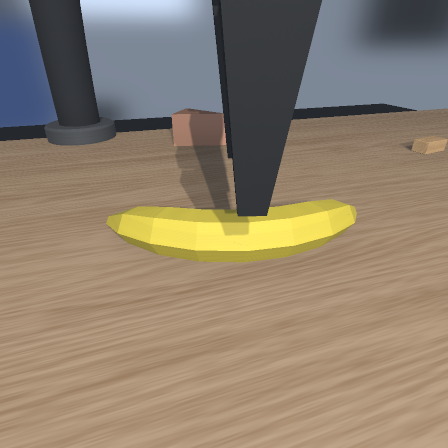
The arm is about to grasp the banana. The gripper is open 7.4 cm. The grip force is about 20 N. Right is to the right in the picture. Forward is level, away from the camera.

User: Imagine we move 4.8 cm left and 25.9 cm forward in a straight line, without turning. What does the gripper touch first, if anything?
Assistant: Nothing
